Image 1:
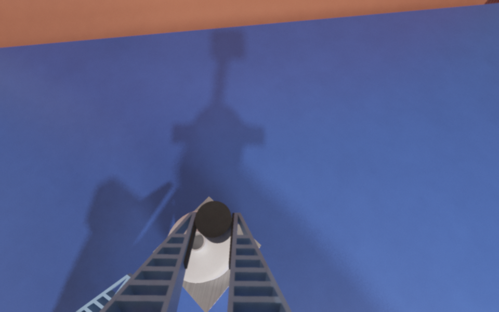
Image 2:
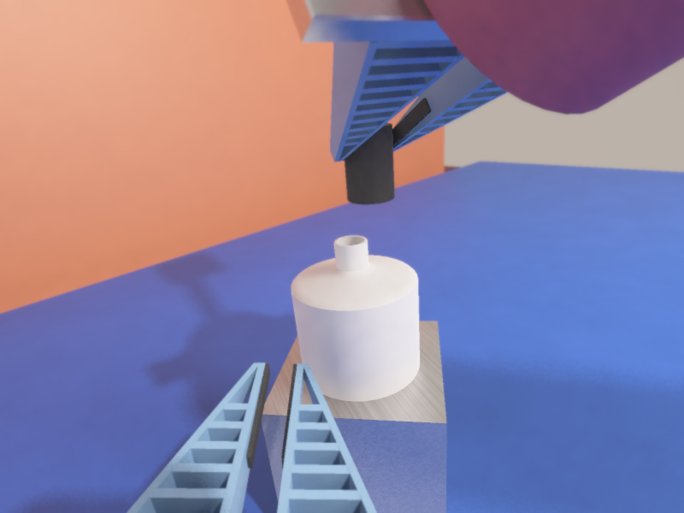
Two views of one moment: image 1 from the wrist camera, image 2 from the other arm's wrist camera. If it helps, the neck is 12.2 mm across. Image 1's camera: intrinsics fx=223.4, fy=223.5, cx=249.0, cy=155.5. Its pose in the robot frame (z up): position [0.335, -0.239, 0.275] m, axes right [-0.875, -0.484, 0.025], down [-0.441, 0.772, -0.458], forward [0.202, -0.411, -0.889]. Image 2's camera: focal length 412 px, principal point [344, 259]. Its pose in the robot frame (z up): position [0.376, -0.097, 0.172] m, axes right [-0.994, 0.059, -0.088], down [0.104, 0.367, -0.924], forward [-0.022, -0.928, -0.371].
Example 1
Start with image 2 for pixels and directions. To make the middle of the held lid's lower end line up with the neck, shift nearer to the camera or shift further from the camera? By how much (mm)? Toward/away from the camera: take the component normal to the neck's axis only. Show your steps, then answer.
Image 2: leading end at [371, 198], neck at [350, 240]
Image 1: leading end at [218, 227], neck at [196, 241]
Let g be the gap along the axis, d the offset away from image 2's camera, and s the offset to the right in image 2
s ≈ 8.9 mm
In image 2 it looks 15.5 mm out along the axis: 0.94 g + 0.33 d - 0.01 s = 15.5
In image 1 it looks -13.0 mm across the axis (down is positive): -1.0 d + 0.07 s = -13.0
Solving: g = 11.8 mm, d = 13.6 mm
So: nearer, 13.6 mm
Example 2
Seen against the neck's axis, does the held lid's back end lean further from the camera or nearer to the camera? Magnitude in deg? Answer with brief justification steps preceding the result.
If it were straight, the held lid would be seen about 76° from end-on
It's seen about 76° from end-on
Its back end leans 76 - 76 = 0°
So: 0 degrees
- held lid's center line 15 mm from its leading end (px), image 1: [215, 223]
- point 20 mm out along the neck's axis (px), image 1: [189, 237]
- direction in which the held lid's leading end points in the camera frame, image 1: [-0.03, 0.45, 0.89]
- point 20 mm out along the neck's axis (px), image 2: [345, 186]
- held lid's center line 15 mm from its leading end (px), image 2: [368, 159]
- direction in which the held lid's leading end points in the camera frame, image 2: [0.08, 0.92, 0.37]
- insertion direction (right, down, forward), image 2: [0.09, 0.92, 0.37]
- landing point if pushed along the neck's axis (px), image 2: [372, 227]
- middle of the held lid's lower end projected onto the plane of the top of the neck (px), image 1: [220, 230]
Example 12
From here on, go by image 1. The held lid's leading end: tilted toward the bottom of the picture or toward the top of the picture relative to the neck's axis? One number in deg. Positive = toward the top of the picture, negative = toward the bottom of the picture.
0
